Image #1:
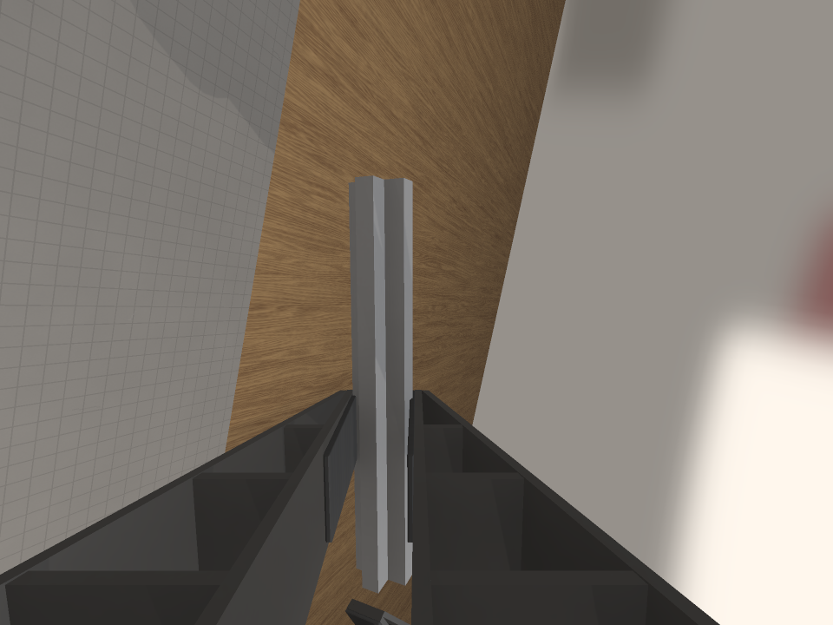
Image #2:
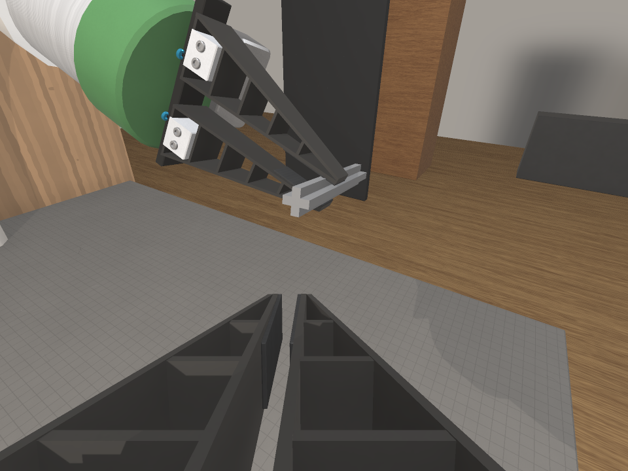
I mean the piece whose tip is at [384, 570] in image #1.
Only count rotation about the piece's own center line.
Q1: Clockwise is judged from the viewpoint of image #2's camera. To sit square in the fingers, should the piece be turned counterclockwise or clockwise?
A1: clockwise

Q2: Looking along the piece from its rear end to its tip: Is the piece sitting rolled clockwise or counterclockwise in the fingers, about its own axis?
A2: clockwise

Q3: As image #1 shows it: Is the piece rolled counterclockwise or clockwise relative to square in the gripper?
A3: clockwise
